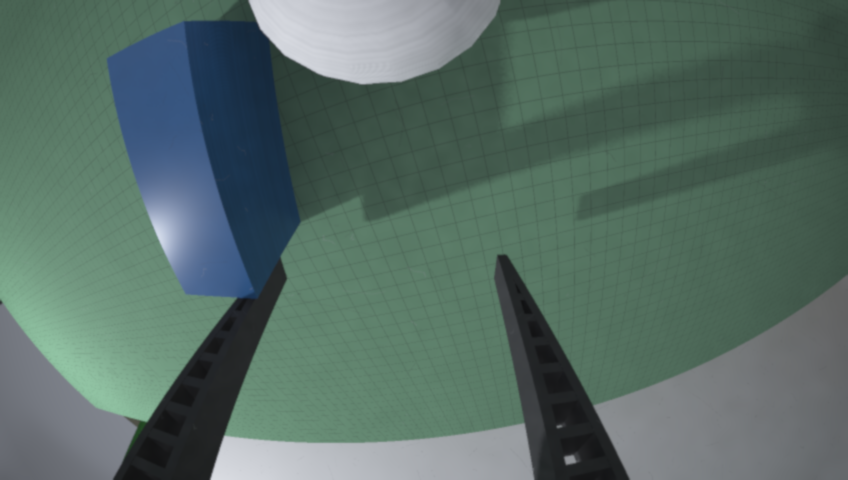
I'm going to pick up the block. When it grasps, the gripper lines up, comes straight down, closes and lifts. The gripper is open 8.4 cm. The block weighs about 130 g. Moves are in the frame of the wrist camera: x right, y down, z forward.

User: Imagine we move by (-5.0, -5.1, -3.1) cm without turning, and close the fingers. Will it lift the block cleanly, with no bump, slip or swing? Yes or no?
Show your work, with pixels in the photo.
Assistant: Open fingertips: (152, 138) and (350, 107)
Their height above the table: 2.0 cm
Way in: clear.
The fingers overlap it by 2.9 cm from their tips.
Width at the pads: 3.2 cm
Once gripped, the pads press on it head-on.
Weight: about 130 g
Center of mass: (214, 154), 1.0 cm horizontally from the middle of where it's gripped
The pads can hold that.
Answer: Yes
